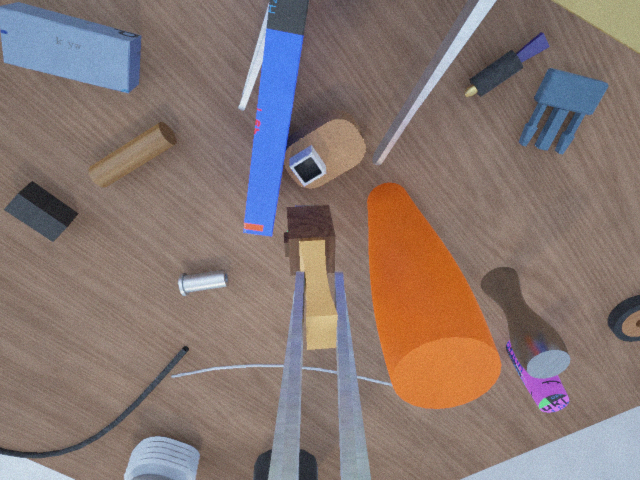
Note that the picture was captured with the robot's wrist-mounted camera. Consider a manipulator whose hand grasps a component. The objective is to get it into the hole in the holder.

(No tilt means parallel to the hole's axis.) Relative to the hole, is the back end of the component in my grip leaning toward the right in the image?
Yes
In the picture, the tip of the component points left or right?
left
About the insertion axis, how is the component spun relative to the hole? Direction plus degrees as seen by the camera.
CW 32°
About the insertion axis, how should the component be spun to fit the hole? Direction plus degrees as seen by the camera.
CCW 32°
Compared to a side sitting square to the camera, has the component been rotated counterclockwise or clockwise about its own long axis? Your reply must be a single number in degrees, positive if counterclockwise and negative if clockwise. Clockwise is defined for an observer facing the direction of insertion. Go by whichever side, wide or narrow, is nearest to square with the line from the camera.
-5
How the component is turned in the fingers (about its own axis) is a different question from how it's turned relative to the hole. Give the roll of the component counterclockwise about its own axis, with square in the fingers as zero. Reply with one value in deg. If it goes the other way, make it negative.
0
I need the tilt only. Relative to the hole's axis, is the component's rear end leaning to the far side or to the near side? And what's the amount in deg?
Far side, 2°
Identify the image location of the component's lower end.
[307, 214]
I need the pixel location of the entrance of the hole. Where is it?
[307, 170]
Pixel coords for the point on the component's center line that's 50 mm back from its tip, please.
[317, 293]
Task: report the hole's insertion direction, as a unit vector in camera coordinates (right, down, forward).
[-0.03, -0.55, 0.84]
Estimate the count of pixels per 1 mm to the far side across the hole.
1.7
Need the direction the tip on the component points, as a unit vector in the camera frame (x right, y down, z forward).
[-0.09, -0.58, 0.81]
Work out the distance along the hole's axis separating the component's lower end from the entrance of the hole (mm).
48 mm
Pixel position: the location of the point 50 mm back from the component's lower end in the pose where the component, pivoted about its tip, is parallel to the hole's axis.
[308, 289]
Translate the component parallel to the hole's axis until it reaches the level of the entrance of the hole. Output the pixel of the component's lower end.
[306, 167]
